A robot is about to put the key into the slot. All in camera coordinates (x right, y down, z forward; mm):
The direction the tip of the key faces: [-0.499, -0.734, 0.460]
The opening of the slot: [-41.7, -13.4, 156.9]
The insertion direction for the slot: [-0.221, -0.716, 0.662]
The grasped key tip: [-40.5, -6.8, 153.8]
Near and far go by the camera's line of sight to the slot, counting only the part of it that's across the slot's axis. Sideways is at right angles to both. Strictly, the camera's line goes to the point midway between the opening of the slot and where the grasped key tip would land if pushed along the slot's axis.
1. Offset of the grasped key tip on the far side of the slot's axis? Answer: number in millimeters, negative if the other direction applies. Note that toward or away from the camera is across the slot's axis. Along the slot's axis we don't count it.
+2.3
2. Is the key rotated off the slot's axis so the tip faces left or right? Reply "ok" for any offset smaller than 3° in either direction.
left
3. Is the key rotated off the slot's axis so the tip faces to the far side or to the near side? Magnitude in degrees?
7° to the near side
